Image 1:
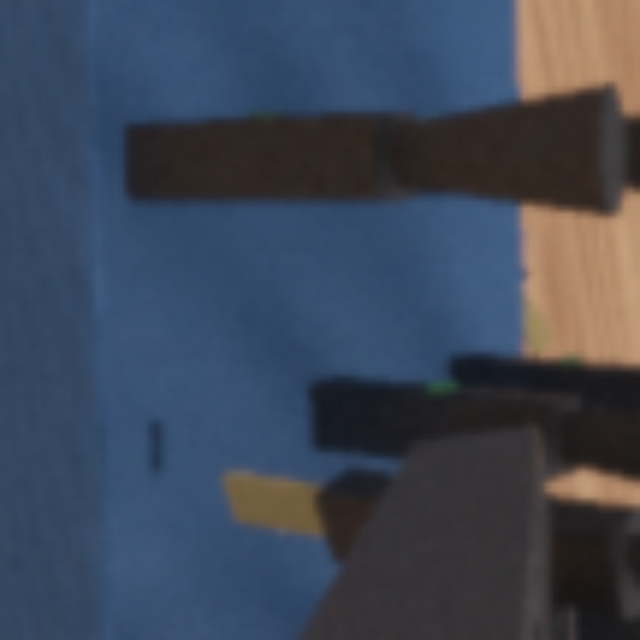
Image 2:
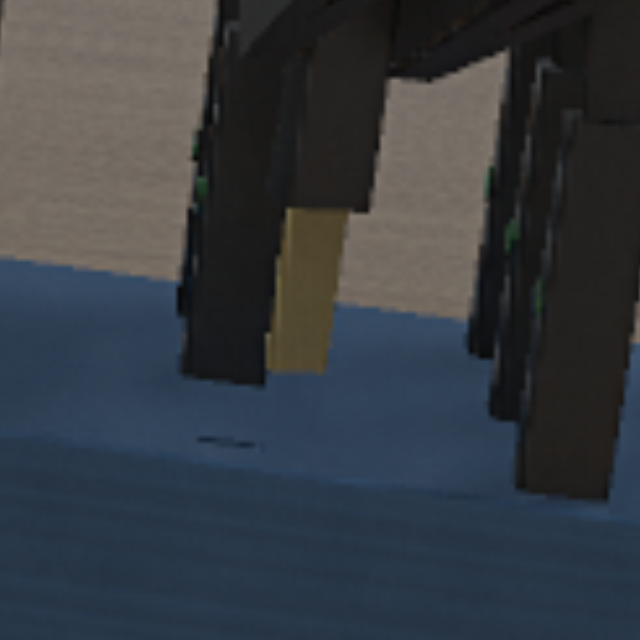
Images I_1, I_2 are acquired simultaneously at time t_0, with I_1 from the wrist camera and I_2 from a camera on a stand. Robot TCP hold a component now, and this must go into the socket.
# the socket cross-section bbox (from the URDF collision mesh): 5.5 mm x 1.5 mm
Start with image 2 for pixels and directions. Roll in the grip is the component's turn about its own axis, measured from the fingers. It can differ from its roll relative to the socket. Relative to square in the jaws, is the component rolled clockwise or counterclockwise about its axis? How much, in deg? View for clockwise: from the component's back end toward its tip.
Can't tell exactly from this view: probably between 13° clockwise and 17° counterclockwise. I'd look again from closer, or from another side.
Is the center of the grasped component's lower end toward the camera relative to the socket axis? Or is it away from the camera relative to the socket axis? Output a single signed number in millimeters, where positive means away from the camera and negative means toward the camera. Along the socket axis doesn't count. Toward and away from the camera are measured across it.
4.3
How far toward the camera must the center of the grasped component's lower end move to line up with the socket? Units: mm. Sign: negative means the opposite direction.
4.3
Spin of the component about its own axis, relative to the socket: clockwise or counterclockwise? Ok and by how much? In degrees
Unclear from this view: somewhere between 4° counterclockwise and 34° counterclockwise. I'd look again from closer, or from another side.
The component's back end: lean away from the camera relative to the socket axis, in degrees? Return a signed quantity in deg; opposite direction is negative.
-1
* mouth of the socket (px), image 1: (156, 447)
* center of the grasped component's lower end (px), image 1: (233, 496)
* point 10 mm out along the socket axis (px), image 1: (229, 457)
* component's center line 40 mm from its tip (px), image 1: (580, 553)
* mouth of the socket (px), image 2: (229, 442)
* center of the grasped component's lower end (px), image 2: (295, 370)
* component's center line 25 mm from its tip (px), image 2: (336, 76)
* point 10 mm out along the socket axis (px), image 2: (245, 325)
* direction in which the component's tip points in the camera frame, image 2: [-0.11, 0.98, 0.16]
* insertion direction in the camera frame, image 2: [-0.11, 0.98, 0.15]
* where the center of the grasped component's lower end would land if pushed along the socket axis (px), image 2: (285, 438)
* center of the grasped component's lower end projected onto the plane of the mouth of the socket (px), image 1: (191, 490)
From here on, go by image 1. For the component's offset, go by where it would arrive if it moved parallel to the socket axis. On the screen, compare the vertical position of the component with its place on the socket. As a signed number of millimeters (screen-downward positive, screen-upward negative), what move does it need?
-3.4 mm
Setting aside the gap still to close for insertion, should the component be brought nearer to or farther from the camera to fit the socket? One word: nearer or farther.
nearer
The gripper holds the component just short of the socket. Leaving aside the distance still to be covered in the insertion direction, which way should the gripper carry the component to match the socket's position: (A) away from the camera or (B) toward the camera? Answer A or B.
B
